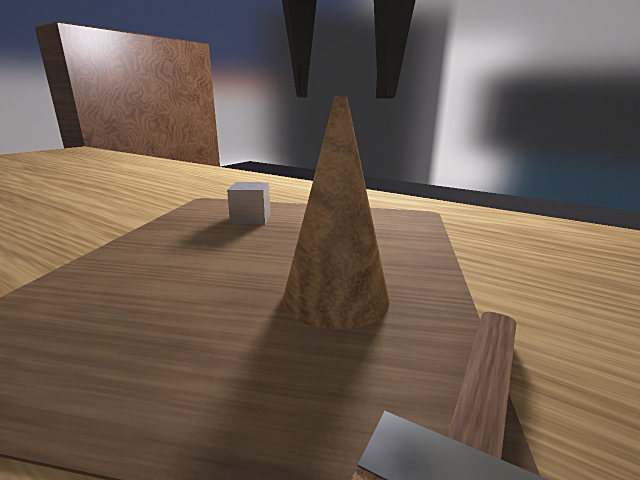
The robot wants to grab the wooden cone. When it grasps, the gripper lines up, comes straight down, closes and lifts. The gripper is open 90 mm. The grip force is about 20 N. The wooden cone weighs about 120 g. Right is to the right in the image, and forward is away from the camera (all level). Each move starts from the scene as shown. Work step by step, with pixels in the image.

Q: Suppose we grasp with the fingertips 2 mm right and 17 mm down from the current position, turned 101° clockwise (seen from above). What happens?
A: Open fingertips: (258, 131) and (410, 129)
Their height above the table: 110 mm
Way in: clear.
The fingers overlap it by 18 mm from their tips.
Width at the pads: 15 mm
Once gripped, the pads press on it about 15° from head-on.
Weight: about 120 g
Center of mass: (337, 250), 0 mm horizontally from the middle of where it's gripped
The pads can hold that.
Answer: It's held firmly, and lifts cleanly.

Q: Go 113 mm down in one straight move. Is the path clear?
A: Path of the gripper's tip: (334, 97) to (331, 279)
Height above the table: 128 mm to 15 mm
After 56 mm, the body of the gripper hits the wooden cone at (334, 96).
Answer: No

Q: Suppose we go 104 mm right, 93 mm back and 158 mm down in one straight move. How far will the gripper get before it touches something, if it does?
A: Path of the gripper's tip: (334, 97) to (552, 455)
Height above the table: 128 mm to -30 mm
After 60 mm, a finger hits the wooden cone at (347, 172).
Answer: About 60 mm

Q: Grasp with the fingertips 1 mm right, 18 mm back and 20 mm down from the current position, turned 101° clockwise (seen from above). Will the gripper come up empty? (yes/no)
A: Open fingertips: (251, 140) and (415, 137)
Their height above the table: 107 mm
Way in: clear.
Between the pads: nothing. They close 6 mm to the side of it.
Answer: yes

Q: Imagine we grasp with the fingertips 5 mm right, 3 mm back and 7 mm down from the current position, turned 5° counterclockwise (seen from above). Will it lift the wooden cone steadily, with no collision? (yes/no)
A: Open fingertips: (306, 108) and (399, 114)
Their height above the table: 121 mm
Way in: clear.
The fingers overlap it by 8 mm from their tips.
Width at the pads: 10 mm
Once gripped, the pads press on it about 15° from head-on.
Weight: about 120 g
Center of mass: (337, 250), 0 mm horizontally from the middle of where it's gripped
The pads can hold that.
Answer: yes

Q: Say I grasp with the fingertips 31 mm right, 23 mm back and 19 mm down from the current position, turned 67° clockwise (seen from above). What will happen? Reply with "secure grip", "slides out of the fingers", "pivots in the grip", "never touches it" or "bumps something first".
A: Open fingertips: (340, 144) and (436, 131)
Their height above the table: 109 mm
Way in: clear.
Between the pads: nothing. They close 26 mm to the side of it.
Answer: never touches it
